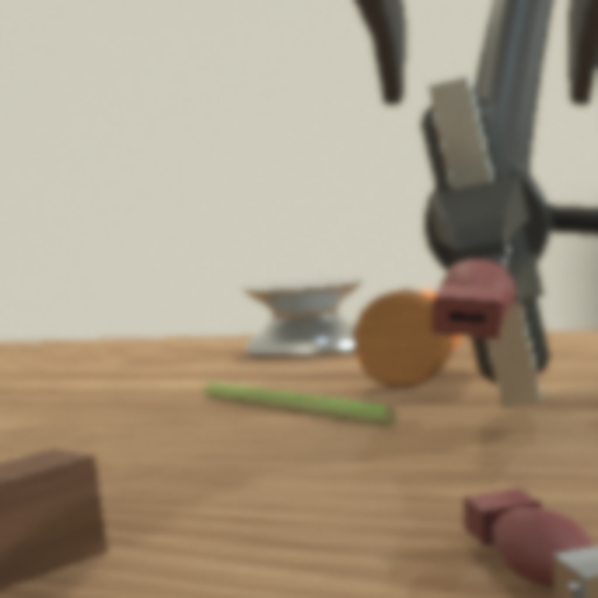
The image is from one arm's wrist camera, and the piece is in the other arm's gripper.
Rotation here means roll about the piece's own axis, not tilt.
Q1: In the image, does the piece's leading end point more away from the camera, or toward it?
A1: Toward
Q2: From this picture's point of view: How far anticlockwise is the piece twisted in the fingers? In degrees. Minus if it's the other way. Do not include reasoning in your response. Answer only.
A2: -17
